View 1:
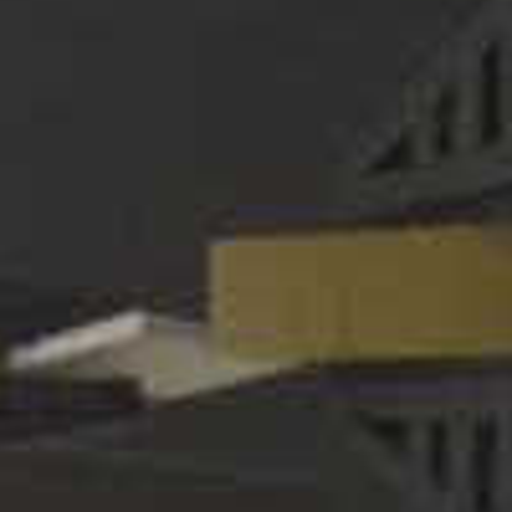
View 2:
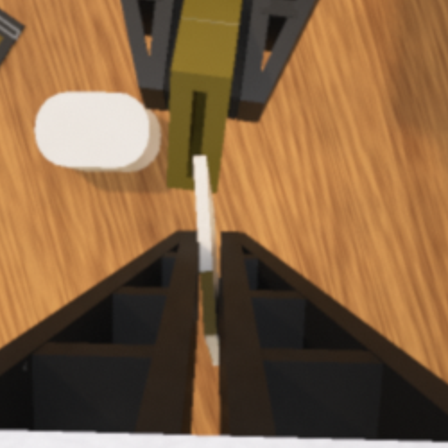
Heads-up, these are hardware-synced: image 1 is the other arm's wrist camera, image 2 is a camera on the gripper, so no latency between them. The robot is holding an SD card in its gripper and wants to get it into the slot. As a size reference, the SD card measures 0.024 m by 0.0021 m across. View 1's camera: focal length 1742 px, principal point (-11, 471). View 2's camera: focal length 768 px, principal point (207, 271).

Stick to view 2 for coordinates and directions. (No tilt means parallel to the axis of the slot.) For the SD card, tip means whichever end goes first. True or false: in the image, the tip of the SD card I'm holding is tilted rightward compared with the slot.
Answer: False

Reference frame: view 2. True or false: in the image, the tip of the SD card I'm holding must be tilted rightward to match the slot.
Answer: True

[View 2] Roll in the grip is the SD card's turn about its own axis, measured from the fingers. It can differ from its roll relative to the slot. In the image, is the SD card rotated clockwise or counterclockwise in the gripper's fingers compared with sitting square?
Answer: counterclockwise

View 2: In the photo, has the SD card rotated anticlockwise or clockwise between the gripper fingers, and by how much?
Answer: It has rotated 4.3° anticlockwise between the fingers.

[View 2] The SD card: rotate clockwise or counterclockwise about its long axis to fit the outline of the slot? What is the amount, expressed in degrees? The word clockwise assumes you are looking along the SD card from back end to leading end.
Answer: Clockwise, 7.6 degrees

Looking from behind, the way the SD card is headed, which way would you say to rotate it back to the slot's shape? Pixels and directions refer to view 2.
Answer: Clockwise.

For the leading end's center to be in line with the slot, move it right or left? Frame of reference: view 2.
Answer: Left

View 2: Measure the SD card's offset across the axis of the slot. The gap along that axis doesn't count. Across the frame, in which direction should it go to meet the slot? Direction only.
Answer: left

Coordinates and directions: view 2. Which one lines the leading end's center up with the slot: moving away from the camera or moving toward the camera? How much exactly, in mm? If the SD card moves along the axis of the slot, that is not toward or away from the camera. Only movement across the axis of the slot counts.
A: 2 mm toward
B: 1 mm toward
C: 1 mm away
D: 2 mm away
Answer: A

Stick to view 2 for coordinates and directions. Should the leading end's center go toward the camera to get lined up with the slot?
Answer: Yes

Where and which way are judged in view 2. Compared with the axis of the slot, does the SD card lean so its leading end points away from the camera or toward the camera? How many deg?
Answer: Toward, 13.2 degrees

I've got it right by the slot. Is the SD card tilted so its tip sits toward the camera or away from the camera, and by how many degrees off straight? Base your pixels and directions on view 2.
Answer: Tip toward the camera, 13.2°

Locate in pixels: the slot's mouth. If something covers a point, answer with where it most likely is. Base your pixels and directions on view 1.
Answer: (298, 307)

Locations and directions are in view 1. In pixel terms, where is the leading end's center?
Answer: (226, 338)

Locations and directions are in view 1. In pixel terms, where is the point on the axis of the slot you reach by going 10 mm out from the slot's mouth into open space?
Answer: (211, 310)

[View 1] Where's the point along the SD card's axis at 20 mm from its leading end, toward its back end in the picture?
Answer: (100, 373)

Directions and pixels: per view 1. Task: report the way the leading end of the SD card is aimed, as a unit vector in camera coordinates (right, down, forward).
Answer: [0.60, -0.14, -0.79]

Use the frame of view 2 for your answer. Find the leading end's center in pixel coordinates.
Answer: (204, 184)

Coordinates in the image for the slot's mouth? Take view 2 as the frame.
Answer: (196, 137)

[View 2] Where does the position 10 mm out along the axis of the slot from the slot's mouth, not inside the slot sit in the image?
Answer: (189, 178)

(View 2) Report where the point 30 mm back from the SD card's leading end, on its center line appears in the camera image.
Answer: (214, 340)

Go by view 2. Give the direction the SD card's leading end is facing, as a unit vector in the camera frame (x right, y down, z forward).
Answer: [-0.06, -0.95, 0.32]

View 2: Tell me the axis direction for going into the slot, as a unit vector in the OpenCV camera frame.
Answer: [0.11, -0.84, 0.54]

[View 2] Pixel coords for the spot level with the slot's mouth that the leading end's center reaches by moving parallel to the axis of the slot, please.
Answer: (209, 146)

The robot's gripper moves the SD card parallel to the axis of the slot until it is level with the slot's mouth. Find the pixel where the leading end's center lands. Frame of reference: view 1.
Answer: (307, 336)

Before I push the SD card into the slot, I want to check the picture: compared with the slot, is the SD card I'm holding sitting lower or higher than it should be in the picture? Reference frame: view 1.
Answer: lower

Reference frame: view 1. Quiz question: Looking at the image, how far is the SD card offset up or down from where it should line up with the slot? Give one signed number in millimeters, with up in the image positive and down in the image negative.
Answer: -3 mm

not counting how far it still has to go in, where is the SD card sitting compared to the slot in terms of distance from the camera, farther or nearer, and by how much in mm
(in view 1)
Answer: farther, 2 mm

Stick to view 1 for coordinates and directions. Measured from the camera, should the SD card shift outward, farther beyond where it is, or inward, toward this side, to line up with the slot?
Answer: Inward
